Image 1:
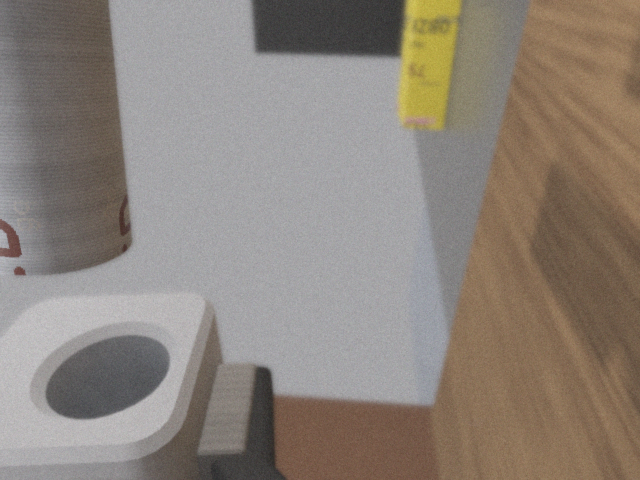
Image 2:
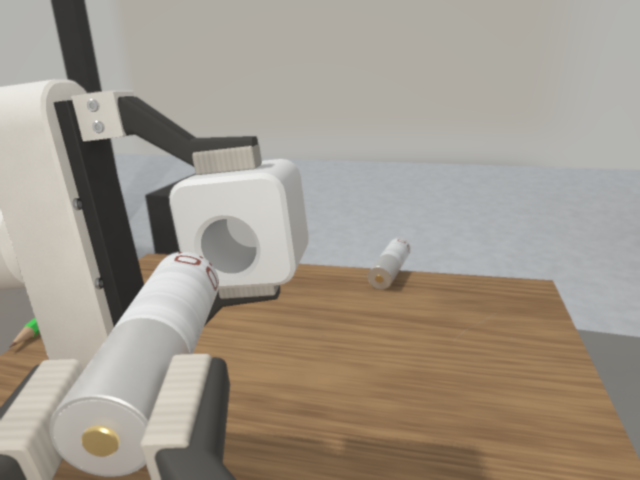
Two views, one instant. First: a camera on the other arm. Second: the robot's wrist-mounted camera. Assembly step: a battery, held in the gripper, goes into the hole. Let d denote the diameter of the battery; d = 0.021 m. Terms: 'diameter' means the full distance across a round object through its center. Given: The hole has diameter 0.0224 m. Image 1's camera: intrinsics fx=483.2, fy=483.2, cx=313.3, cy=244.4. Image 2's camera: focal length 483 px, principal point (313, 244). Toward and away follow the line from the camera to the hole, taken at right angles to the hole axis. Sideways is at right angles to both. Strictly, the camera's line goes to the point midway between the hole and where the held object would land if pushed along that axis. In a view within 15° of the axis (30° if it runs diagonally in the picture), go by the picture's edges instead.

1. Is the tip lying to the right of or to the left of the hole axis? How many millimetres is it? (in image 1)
1.3 mm left

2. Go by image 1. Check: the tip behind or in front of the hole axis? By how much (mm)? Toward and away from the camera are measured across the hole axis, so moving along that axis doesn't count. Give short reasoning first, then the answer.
Image 1: tip at (59, 248), hole at (107, 364)
Image 2: tip at (187, 280), hole at (227, 248)
Let g be the gap along the axis, d the offset away from image 1's camera, and s the offset to the right in image 1
s ≈ -1.3 mm
In image 1 it looks 19.0 mm out along the axis: 0.79 g + 0.61 d = 19.0
In image 2 it looks 16.6 mm out along the axis: 0.44 g - 0.89 d + 0.13 s = 16.6
Solving: g = 27.9 mm, d = -5.0 mm
=> 5.0 mm in front

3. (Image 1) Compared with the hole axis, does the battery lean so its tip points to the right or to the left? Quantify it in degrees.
8° left

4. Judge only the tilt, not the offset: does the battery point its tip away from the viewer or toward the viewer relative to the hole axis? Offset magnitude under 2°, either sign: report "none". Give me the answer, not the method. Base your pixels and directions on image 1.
Toward
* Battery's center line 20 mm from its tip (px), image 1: (38, 113)
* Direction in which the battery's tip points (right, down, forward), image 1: [-0.04, 0.93, 0.37]
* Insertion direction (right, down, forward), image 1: [0.04, 0.88, 0.48]
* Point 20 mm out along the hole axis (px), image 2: (209, 266)
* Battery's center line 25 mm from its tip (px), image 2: (166, 319)
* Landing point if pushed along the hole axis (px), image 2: (215, 253)
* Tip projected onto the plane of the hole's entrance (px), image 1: (105, 384)

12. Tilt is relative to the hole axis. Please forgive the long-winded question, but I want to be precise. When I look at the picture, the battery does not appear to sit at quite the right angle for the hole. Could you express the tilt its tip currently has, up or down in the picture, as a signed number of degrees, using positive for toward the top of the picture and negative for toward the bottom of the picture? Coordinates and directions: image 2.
+4°

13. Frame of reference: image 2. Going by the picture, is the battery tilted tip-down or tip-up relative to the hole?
tip-up
